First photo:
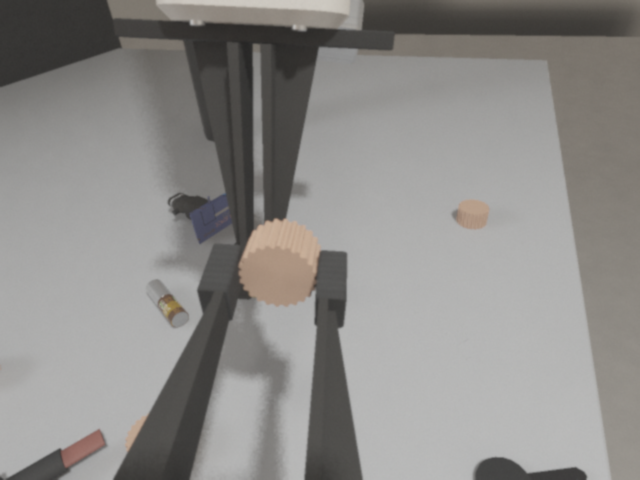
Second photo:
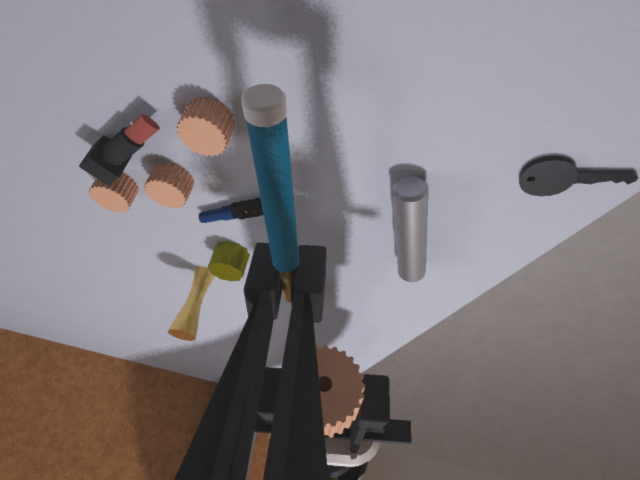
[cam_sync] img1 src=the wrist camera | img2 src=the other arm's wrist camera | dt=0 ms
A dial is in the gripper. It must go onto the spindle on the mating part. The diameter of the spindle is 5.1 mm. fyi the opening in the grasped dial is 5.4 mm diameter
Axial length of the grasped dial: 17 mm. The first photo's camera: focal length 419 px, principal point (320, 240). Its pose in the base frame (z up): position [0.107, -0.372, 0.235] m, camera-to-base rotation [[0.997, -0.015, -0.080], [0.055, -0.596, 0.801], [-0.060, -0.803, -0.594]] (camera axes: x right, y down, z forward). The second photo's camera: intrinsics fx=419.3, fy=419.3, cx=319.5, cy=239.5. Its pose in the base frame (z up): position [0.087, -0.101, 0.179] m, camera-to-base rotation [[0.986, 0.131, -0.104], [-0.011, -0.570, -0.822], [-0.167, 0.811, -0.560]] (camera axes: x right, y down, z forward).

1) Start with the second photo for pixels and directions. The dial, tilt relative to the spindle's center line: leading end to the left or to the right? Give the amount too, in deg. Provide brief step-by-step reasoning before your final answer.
Leading end at (324, 383)
10 mm back along its center line: (323, 392)
If it were straight, that would be at (324, 392)
The difference has a component of 1.0 px to the left
At about 2.77 px/mm, that's 1.0 / 2.77 = 0.4 mm
Its tail end leans asin(0.4 / 10) = 2° that way, so its leading end points to the right
Answer: right, 2°
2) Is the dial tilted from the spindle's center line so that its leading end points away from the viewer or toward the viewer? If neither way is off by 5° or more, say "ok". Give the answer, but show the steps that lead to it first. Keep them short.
Leading end at (324, 383)
10 mm back along its center line: (323, 392)
If it were straight, that would be at (324, 392)
The difference has a component of 0.2 px toward the viewer
At about 2.83 px/mm, that's 0.2 / 2.83 = 0.1 mm
Its tail end leans asin(0.1 / 10) = 1° that way, so its leading end points away from the viewer
Answer: ok
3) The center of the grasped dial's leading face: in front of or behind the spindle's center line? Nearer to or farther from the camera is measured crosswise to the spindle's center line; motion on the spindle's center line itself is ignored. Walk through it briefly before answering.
The second photo: leading end at (324, 383), spindle at (290, 296)
The first photo: leading end at (284, 249), spindle at (254, 293)
Let g be the gap along the axis, d the offset away from the second photo's camera, and s the offset to the right in the second photo
s ≈ 9.2 mm
In the second photo it looks 31.1 mm out along the axis: 0.47 g - 0.88 d + 0.05 s = 31.1
In the first photo it looks -18.8 mm out along the axis: 0.7 g + 0.71 d - 0.05 s = -18.8
Solving: g = 5.9 mm, d = -31.7 mm
Answer: in front
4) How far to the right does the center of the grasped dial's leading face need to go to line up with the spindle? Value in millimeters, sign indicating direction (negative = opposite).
-9.2
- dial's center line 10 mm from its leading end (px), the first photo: (280, 266)
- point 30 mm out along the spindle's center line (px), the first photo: (239, 348)
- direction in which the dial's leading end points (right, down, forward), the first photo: [0.09, -0.57, 0.82]
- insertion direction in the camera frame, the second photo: [-0.01, -0.58, -0.81]
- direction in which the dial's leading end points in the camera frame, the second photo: [0.03, -0.59, -0.81]
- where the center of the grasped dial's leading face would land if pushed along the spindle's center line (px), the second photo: (324, 378)
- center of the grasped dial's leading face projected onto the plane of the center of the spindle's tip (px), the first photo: (286, 240)
